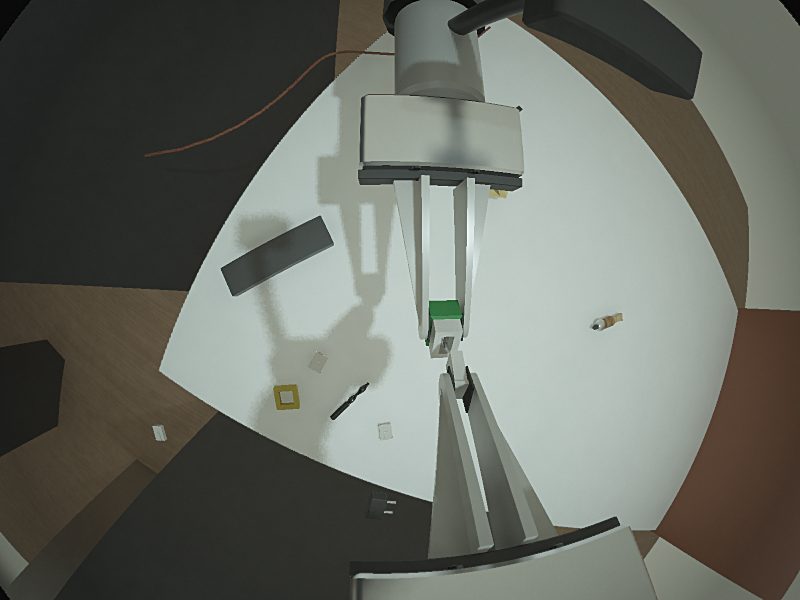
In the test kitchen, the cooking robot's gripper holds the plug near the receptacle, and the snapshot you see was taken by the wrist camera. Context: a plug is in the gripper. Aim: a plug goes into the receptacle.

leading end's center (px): (453, 358)
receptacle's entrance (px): (446, 345)
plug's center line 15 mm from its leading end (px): (457, 381)
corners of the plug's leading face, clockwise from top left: (450, 350), (462, 349), (456, 365), (445, 365)
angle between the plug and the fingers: 18°
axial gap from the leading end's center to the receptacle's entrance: 10 mm
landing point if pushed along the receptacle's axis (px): (450, 343)
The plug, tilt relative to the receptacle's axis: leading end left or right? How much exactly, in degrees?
3° right
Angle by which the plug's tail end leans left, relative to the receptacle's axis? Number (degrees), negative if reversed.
3
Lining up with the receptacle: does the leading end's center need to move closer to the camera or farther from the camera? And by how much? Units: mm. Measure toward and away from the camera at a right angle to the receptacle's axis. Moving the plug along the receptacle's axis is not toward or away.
1 mm farther
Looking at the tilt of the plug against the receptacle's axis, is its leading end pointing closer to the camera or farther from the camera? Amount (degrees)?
2° closer
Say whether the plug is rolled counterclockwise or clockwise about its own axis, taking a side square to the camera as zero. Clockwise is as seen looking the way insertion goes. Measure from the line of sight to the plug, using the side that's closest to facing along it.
clockwise
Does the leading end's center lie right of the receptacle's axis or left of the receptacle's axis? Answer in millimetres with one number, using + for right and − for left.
3
